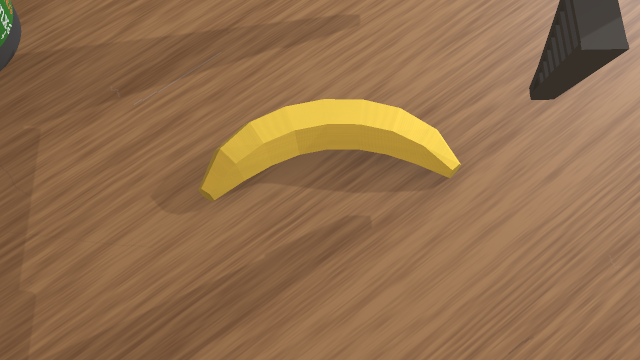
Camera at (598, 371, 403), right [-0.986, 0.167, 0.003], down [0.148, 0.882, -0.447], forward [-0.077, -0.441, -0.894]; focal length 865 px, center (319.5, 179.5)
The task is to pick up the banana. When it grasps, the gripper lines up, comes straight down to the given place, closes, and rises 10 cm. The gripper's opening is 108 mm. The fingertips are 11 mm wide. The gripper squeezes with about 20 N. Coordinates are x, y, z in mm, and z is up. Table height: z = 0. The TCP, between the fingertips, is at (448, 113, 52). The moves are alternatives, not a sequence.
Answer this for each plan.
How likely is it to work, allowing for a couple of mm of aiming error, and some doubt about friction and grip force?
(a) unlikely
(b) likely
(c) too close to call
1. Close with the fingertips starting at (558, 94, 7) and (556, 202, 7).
b
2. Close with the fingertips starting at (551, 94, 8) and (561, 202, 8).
b
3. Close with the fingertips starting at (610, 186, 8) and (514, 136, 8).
b
